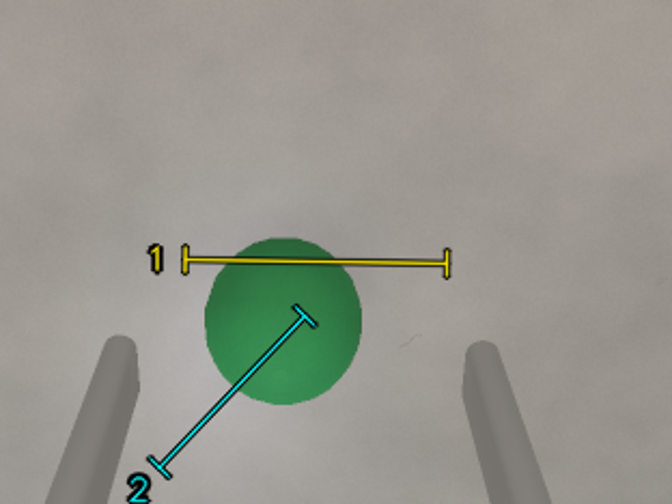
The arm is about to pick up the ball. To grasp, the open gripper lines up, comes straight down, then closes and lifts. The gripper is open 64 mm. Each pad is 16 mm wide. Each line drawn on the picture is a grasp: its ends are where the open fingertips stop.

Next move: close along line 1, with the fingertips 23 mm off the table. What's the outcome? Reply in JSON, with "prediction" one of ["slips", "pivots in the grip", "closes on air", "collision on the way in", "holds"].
{"prediction": "slips"}
